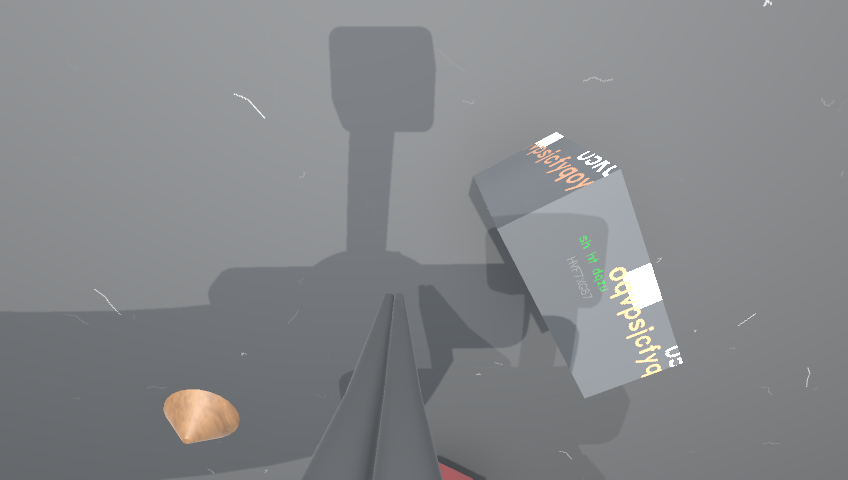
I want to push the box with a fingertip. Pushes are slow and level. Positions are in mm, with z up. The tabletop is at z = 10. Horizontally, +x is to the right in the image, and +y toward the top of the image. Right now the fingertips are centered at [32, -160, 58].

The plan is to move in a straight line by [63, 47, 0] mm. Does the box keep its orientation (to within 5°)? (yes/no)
no

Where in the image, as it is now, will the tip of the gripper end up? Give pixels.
[588, 182]

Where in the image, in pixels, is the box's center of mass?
[570, 262]

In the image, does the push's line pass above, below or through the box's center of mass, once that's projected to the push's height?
Above it
